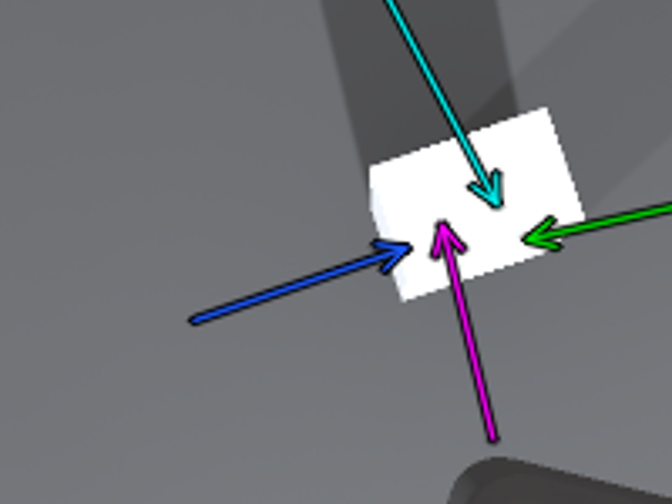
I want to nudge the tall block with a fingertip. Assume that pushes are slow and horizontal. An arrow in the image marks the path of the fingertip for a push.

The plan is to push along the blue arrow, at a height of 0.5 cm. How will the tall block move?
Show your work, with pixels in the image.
The push goes from [193, 320] to [405, 248].
In the image, it goes mostly right.
The center of mass is at [467, 214]. Projected to the push's height, it's at [460, 228].
The push's line passes through the center of mass.
Pushing right, through the center of mass, slides it with almost no turn.
Answer: It slides along with almost no turn.
